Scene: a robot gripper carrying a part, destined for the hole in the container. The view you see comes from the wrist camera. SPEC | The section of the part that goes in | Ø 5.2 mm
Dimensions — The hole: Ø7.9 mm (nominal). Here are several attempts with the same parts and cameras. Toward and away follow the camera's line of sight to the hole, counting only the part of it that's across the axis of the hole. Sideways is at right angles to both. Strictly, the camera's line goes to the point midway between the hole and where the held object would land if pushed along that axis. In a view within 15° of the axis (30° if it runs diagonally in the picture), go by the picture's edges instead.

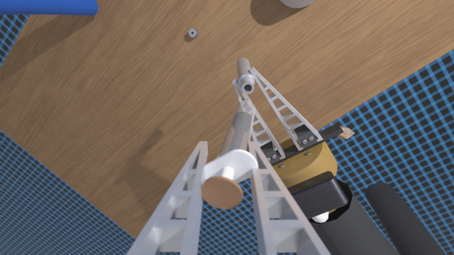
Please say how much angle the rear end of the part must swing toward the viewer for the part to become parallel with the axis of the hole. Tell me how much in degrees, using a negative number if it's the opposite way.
-3
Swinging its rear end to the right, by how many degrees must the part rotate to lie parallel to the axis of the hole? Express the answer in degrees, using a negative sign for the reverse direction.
10
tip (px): (248, 100)
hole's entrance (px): (247, 88)

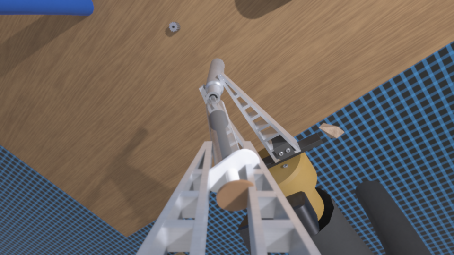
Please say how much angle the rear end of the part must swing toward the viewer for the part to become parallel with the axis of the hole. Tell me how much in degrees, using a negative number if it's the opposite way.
-2
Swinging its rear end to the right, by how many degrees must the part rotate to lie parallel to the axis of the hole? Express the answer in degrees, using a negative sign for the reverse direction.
-9
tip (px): (212, 97)
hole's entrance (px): (213, 98)

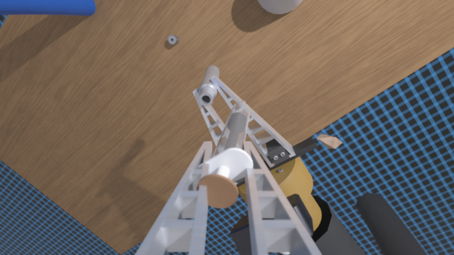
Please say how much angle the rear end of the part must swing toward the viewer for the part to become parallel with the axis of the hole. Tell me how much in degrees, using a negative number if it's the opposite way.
0
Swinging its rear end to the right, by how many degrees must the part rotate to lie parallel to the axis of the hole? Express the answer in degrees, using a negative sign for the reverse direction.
10
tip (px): (243, 102)
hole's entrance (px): (205, 99)

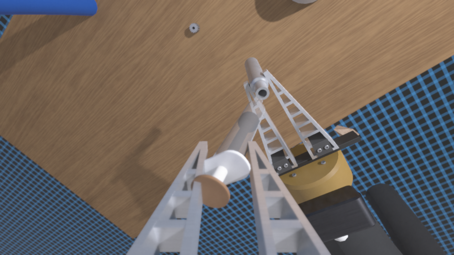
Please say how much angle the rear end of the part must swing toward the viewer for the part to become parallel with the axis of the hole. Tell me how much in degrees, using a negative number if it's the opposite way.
-8
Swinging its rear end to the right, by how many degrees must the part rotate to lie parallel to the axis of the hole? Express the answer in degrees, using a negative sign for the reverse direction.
18
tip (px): (260, 100)
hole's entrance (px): (262, 93)

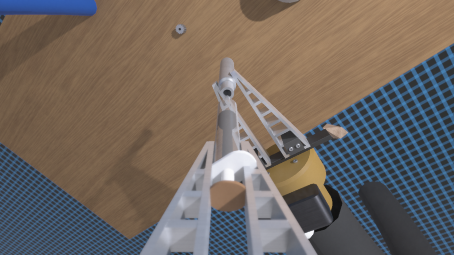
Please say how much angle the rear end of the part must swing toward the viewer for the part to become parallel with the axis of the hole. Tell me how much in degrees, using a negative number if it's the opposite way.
0
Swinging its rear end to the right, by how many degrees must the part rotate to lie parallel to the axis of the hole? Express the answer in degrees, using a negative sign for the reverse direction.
0
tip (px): (227, 97)
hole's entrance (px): (227, 93)
